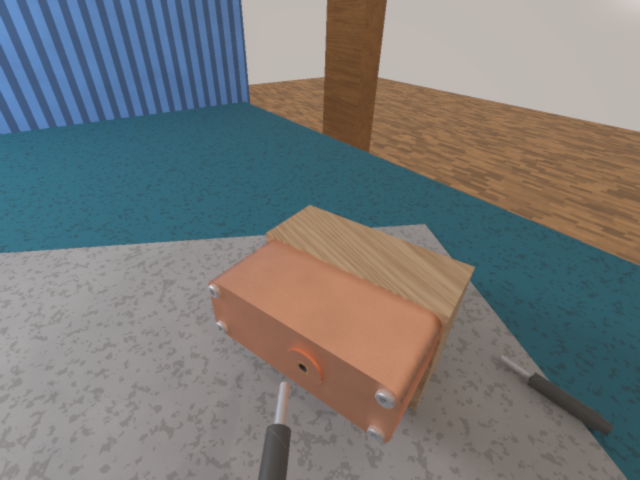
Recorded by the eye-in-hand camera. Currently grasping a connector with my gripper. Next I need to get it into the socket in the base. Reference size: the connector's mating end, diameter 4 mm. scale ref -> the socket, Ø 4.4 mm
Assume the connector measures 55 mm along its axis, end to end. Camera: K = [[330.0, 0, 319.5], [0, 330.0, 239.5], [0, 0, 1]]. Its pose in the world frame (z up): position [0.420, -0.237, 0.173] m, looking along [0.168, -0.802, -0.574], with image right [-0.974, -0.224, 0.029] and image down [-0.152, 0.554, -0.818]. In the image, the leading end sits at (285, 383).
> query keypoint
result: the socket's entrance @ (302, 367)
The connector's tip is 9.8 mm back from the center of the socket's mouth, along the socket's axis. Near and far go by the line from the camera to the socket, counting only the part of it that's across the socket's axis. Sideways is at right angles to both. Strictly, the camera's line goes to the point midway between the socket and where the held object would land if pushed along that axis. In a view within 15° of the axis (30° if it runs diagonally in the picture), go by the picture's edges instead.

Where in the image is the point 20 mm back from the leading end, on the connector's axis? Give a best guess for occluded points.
(278, 436)
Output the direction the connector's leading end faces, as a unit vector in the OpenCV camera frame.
[0.03, -0.52, 0.85]
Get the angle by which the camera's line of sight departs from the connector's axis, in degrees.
55
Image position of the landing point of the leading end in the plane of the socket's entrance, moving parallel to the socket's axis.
(300, 365)
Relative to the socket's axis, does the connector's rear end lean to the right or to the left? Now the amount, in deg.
29° right
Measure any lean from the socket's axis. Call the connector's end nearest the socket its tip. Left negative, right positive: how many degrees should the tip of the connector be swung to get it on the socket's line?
29°
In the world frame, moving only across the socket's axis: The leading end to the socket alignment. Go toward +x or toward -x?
-x
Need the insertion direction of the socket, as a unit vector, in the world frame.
[-0.38, -0.92, 0.00]
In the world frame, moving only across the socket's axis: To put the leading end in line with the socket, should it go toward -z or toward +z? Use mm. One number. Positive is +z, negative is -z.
-0.4
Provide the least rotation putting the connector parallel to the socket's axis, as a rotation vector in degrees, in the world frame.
[-4, 1, -33]
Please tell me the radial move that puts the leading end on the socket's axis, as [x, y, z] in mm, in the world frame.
[-1.0, 0.4, -0.4]
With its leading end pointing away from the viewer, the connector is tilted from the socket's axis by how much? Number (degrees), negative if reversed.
18
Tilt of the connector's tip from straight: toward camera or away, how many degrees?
Away, 18°
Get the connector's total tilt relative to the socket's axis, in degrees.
34
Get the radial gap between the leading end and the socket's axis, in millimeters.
1.1
